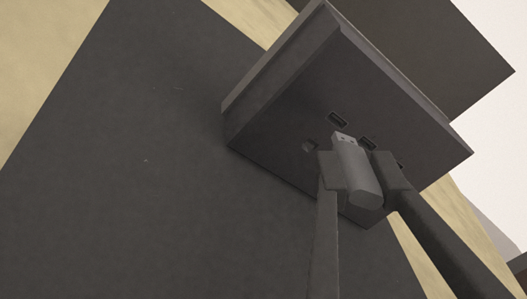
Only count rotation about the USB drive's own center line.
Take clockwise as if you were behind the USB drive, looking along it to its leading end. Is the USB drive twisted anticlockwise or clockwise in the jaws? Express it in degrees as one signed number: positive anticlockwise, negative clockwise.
-22.8
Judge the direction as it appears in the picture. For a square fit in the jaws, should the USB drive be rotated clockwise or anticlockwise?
Anticlockwise
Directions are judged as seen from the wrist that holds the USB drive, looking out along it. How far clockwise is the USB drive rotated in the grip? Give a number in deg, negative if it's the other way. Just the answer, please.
22.8
